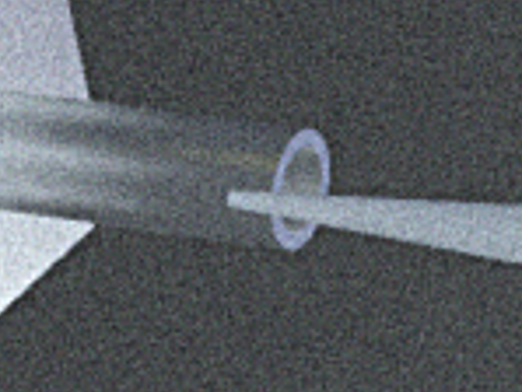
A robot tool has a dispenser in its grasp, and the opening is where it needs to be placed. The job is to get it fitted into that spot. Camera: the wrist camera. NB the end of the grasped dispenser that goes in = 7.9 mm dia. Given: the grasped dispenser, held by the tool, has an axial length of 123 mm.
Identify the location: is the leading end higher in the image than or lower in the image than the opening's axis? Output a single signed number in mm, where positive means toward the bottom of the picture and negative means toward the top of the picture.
1.8
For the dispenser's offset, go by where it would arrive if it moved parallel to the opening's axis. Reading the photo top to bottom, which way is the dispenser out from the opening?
Toward the bottom
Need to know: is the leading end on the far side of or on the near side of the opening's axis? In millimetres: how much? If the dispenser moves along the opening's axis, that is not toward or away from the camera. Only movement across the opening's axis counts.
near side, 14.5 mm
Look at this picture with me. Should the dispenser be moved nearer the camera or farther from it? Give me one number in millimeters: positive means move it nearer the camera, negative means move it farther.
-14.5 mm
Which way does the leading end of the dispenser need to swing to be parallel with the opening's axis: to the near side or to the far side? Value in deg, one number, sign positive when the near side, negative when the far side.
0
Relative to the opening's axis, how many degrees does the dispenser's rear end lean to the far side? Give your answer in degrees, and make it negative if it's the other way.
0
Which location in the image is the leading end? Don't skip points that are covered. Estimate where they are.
(231, 198)
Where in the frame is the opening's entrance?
(301, 189)
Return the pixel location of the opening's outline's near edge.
(281, 186)
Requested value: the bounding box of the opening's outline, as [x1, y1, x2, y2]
[280, 146, 321, 232]
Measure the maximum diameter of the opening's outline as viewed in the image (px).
88 px
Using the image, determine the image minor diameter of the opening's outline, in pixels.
39 px
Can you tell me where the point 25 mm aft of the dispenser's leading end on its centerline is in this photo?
(492, 230)
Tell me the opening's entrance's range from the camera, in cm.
15.9 cm
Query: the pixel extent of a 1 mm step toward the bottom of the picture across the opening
9.6
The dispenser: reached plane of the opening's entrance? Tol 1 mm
yes
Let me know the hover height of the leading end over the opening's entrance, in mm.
0.2 mm
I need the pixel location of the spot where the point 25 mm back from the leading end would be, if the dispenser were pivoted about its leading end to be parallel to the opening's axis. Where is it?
(492, 232)
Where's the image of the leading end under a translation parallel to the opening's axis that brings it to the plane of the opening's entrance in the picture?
(229, 198)
